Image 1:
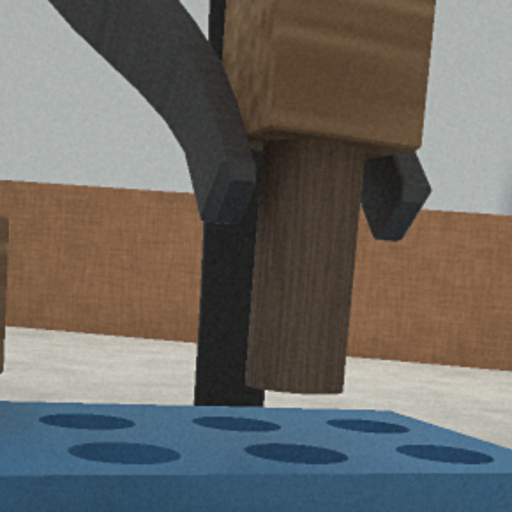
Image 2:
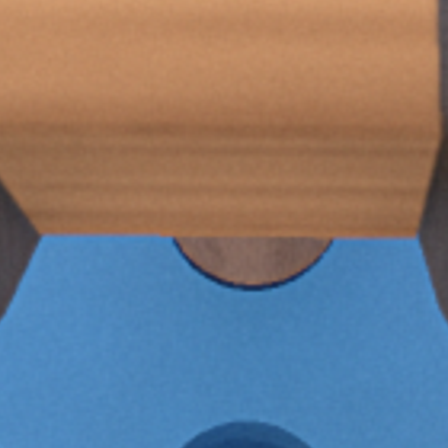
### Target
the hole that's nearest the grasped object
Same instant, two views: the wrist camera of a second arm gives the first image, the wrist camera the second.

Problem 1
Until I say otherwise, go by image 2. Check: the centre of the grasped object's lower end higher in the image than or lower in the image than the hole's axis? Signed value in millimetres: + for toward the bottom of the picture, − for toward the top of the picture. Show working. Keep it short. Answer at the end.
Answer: Lower end at (254, 192), hole at (253, 199)
Gap along the axis ≈ 11.2 mm
Pushed straight in, it lands at (258, 219)
Its miss has a component of 19.5 px toward the bottom of the picture
Scale that way ≈ 9.86 px/mm
Offset = 19.5 / 9.86 = 2.0 mm
Answer: 2.0
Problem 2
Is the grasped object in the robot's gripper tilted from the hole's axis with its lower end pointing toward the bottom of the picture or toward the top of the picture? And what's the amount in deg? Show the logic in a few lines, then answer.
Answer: Lower end at (254, 192)
50 mm back along its center line: (227, 14)
If it were straight, that would be at (227, 14)
The difference has a component of 0.4 px toward the top of the picture
At about 14.06 px/mm, that's 0.4 / 14.06 = 0.0 mm
Its tail end leans asin(0.0 / 50) = 0° that way
Answer: 0 degrees
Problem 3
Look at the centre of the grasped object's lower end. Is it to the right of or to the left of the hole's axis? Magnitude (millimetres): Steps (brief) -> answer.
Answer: Lower end at (254, 192), hole at (253, 199)
Gap along the axis ≈ 11.2 mm
Pushed straight in, it lands at (258, 219)
Its miss has a component of 5.3 px to the right
Scale that way ≈ 9.81 px/mm
Offset = 5.3 / 9.81 = 0.5 mm
Answer: right, 0.5 mm
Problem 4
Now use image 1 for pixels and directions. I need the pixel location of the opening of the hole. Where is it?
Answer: (296, 453)
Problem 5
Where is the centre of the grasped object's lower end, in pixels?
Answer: (294, 387)
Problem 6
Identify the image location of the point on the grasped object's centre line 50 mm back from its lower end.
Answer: (319, 88)
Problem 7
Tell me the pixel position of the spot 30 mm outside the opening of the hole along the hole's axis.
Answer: (310, 279)
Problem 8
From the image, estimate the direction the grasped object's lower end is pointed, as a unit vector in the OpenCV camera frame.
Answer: [-0.08, 0.99, 0.15]
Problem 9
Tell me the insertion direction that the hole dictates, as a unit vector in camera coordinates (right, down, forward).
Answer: [-0.08, 0.99, 0.15]
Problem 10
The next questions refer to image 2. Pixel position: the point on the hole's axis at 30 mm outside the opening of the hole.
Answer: (240, 116)
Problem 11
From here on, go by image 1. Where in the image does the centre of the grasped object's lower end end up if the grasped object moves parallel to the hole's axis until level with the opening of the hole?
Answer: (288, 451)
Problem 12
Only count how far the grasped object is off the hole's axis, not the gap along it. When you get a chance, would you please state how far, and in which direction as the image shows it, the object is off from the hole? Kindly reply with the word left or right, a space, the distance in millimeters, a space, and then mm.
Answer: left 1.3 mm
